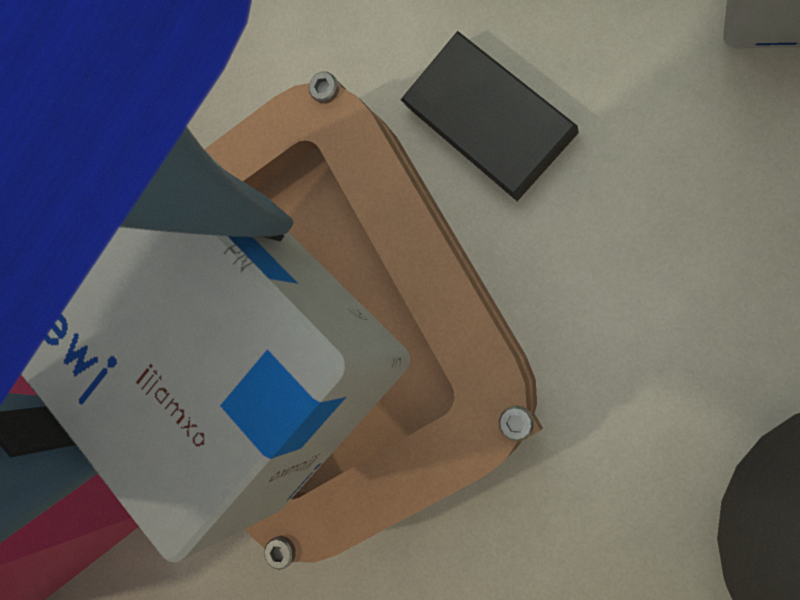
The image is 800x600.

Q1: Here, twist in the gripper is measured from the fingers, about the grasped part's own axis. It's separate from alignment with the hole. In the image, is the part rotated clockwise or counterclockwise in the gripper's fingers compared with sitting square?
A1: clockwise
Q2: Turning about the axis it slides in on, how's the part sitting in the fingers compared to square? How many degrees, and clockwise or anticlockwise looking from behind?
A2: 3.7 degrees clockwise
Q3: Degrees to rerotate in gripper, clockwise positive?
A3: -3.7°
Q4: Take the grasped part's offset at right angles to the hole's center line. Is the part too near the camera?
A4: No
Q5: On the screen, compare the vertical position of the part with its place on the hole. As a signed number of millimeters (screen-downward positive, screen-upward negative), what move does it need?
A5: -2 mm
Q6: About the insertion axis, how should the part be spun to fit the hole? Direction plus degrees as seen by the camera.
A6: CW 16.8°
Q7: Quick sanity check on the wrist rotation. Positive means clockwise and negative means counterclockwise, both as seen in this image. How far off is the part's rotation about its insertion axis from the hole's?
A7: -16.8°
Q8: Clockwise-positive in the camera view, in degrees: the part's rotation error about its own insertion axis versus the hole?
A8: -16.8°
